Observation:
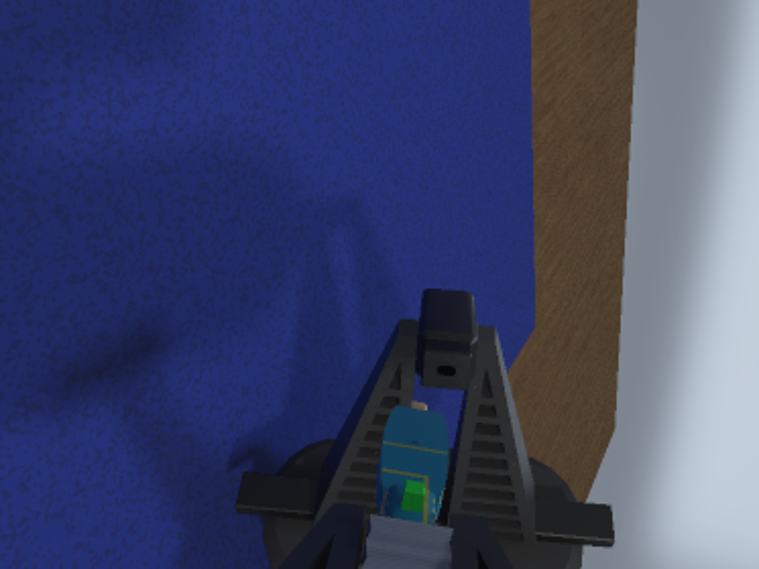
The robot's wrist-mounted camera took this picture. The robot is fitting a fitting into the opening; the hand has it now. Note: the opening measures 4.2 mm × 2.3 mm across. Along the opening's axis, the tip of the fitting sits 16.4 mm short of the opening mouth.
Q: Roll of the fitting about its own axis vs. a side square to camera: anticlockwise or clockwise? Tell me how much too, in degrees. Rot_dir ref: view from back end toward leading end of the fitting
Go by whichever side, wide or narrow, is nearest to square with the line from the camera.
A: Hard to tell from this view: somewhere between 28.0° clockwise and 2.0° anticlockwise. A closer look or another angle would help.

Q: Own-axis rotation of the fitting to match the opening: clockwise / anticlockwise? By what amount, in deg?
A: Can't tell exactly from this view: probably between 7.0° clockwise and 23.0° anticlockwise. I'd look again from closer, or from another side.

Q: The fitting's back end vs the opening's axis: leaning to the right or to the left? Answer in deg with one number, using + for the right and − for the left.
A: 0.0

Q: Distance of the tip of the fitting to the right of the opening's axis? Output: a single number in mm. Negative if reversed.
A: -5.4

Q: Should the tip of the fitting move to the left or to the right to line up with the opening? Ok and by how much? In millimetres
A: 5.4 mm right

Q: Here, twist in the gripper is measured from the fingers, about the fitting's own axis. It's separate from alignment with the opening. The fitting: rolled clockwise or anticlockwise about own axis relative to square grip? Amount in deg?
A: Can't tell exactly from this view: somewhere between 13.0° clockwise and 17.0° anticlockwise. A closer look or another angle would help.
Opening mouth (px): (446, 370)
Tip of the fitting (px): (417, 405)
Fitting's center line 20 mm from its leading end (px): (413, 462)
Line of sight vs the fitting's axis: 26.9°
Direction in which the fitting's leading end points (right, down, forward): [0.03, -0.25, 0.97]
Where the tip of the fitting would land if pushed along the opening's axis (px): (420, 370)
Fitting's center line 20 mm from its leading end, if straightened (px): (413, 462)
